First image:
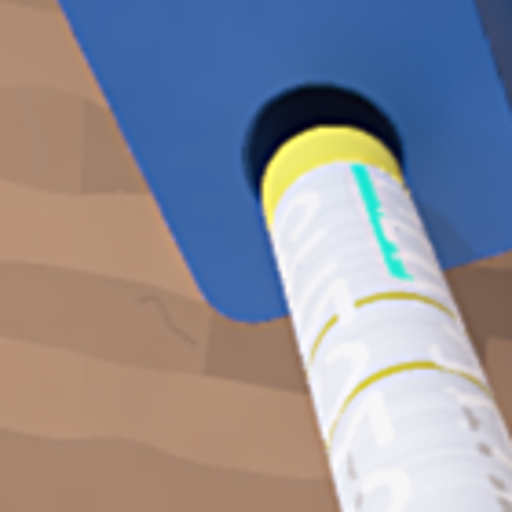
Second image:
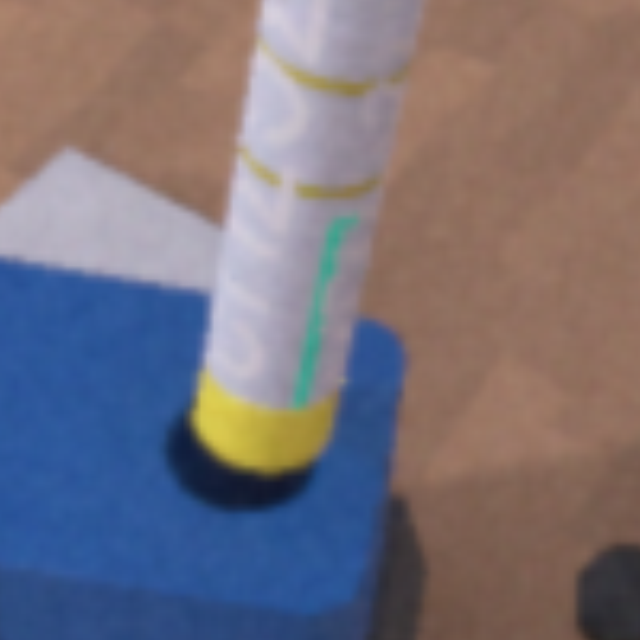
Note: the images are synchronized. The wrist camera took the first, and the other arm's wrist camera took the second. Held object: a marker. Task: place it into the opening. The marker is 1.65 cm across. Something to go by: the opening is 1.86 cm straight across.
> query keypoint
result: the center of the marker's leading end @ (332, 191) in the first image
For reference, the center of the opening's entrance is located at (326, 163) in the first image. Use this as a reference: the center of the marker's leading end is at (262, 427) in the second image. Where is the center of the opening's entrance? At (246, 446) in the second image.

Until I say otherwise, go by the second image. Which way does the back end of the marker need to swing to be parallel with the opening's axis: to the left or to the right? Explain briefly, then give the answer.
Leading end at (262, 427)
50 mm back along its center line: (326, 94)
If it were straight, that would be at (272, 155)
The difference has a component of 52.6 px to the right
At about 9.5 px/mm, that's 52.6 / 9.5 = 5.5 mm
Its back end leans asin(5.5 / 50) = 6° that way, so its leading end points to the left
Final answer: left
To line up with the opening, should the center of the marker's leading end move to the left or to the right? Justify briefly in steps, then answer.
Leading end at (262, 427), opening at (246, 446)
Gap along the axis ≈ 4.0 mm
Pushed straight in, it lands at (261, 446)
Its miss has a component of 15.7 px to the right
Scale that way ≈ 8.14 px/mm
Offset = 15.7 / 8.14 = 1.9 mm
Final answer: left
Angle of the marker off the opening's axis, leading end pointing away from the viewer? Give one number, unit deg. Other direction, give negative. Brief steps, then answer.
If it were straight, the marker would be seen about 34° from end-on
It's seen about 47° from end-on
Its back end leans 47 - 34 = 13° away from the viewer, so its leading end points toward the viewer
Final answer: -13
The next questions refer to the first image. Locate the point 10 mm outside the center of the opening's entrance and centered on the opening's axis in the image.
(317, 199)
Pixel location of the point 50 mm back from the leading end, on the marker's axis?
(404, 406)
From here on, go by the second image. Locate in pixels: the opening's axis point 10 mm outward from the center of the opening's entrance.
(247, 399)
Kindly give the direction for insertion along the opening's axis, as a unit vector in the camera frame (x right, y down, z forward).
[-0.14, 0.63, 0.76]
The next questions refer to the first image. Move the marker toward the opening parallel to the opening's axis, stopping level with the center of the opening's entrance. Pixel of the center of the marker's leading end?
(335, 176)
